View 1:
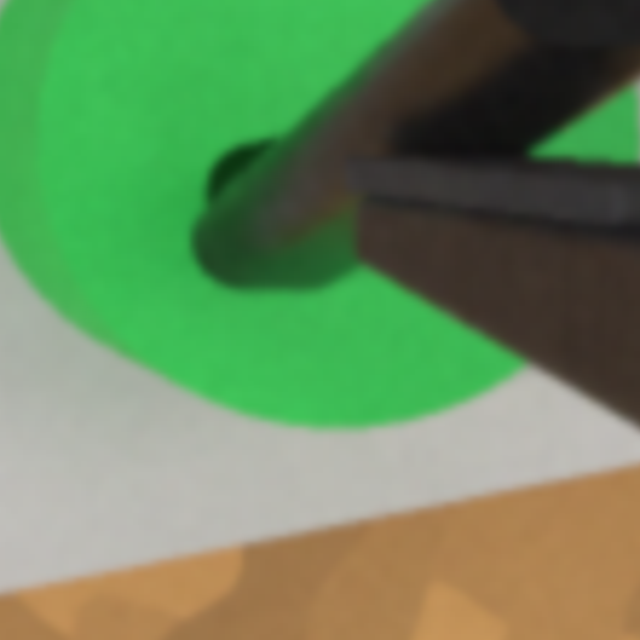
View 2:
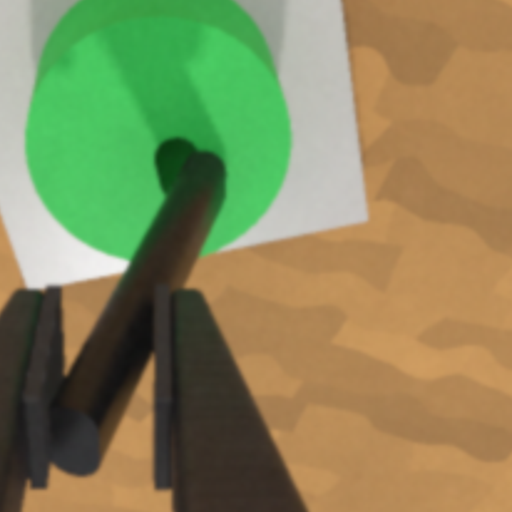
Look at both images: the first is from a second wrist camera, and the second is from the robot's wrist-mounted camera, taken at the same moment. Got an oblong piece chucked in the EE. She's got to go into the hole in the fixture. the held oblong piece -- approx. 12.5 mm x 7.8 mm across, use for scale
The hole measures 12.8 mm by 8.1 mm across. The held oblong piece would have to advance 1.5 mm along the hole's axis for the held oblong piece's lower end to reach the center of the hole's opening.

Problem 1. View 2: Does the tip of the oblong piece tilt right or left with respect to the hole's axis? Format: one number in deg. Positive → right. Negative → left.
18
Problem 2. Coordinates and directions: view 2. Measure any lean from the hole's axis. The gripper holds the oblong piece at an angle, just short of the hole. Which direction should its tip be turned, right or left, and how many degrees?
Left, 18 degrees
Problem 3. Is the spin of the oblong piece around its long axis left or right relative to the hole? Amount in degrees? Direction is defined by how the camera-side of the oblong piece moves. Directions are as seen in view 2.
13° right
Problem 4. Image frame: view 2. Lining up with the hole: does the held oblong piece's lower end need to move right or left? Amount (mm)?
4.4 mm left
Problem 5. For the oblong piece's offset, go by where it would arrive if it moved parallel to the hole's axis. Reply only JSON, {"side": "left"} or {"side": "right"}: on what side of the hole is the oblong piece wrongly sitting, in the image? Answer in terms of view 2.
{"side": "right"}
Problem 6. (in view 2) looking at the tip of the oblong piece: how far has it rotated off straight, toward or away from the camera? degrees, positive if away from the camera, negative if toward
-2°
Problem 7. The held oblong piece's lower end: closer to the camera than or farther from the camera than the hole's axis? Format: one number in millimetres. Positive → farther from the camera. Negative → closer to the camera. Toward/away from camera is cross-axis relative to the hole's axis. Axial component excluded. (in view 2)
2.0
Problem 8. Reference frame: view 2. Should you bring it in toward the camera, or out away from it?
In toward the camera
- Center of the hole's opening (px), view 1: (285, 185)
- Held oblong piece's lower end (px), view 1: (271, 243)
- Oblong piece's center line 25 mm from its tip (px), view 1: (365, 169)
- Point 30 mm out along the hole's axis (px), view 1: (439, 218)
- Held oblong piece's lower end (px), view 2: (205, 181)
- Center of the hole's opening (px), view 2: (179, 170)
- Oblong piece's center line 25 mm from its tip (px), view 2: (165, 258)
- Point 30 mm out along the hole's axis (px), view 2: (186, 256)
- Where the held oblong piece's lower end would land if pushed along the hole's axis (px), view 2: (204, 177)
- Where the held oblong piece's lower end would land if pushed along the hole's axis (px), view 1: (265, 241)
